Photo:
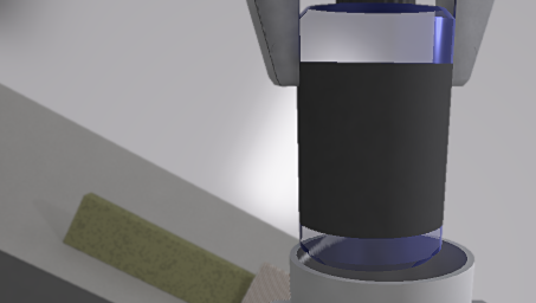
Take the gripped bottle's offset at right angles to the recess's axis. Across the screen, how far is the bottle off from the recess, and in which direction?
2.5 mm to the left
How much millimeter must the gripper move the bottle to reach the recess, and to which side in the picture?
2.5 mm to the right
